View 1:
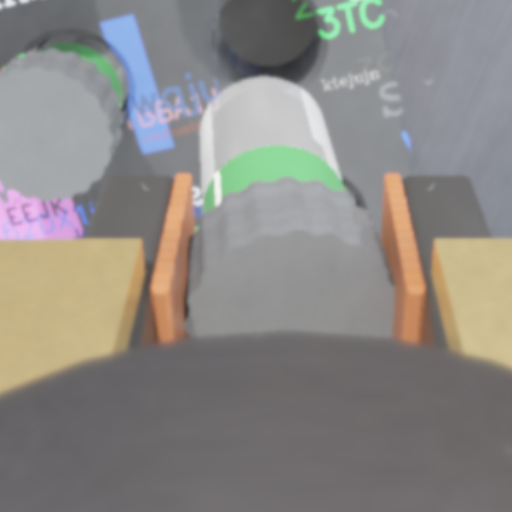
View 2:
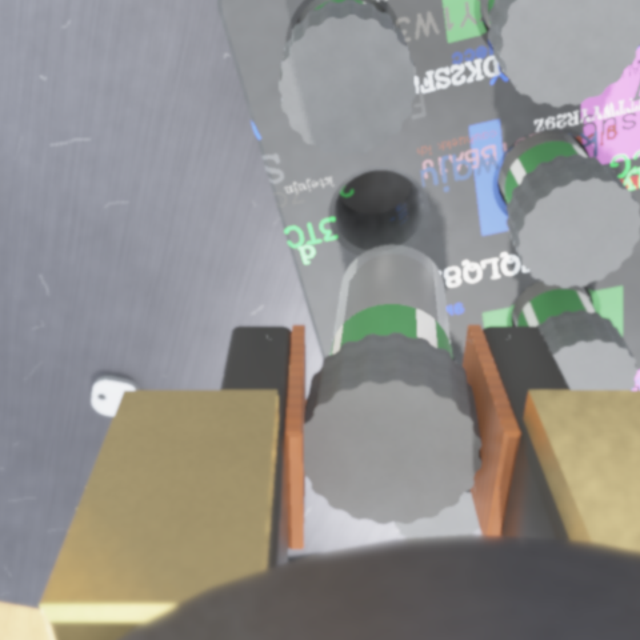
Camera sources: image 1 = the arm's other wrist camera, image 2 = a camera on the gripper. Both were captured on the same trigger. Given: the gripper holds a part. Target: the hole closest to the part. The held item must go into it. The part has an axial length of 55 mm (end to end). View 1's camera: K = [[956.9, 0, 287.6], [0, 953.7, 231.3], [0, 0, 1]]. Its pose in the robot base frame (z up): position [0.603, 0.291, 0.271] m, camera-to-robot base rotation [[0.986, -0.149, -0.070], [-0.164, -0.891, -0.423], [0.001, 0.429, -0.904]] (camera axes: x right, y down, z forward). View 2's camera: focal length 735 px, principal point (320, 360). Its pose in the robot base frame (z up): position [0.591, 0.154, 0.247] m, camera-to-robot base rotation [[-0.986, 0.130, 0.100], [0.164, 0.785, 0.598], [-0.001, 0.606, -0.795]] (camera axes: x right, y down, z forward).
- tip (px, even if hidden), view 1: (262, 133)
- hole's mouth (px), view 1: (265, 43)
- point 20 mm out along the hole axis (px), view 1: (263, 69)
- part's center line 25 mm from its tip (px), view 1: (273, 204)
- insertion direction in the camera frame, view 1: [0.00, -0.43, 0.90]
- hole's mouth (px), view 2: (379, 214)
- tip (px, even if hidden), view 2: (392, 290)
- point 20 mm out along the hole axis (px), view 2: (384, 252)
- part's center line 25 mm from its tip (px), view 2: (391, 352)
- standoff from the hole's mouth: 45 mm
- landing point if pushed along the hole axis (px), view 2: (378, 198)
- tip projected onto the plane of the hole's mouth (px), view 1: (267, 63)

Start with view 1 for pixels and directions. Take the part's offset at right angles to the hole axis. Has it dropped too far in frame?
Yes

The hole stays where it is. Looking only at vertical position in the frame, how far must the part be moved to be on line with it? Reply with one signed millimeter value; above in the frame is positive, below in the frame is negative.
+4 mm

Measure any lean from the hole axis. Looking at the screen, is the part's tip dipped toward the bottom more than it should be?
No

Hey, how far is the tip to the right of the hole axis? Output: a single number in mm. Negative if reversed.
0

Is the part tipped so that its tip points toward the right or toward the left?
Its tip points toward the left.

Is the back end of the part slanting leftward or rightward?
It slants rightward.
